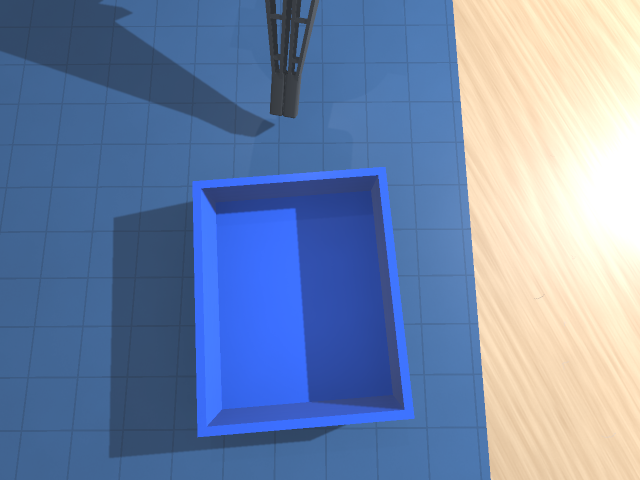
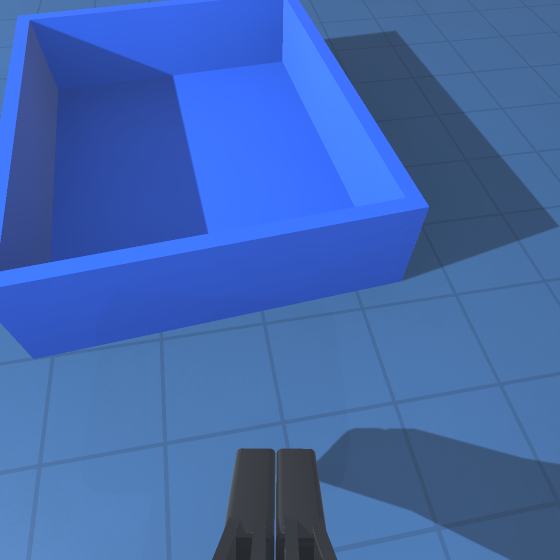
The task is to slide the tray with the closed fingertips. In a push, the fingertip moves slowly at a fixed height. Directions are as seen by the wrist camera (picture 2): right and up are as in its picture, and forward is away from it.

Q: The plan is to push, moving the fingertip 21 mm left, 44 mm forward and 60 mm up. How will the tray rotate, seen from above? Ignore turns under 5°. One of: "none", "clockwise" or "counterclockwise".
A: none

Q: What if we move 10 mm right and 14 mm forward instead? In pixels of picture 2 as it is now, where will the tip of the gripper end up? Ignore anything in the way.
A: [324, 443]
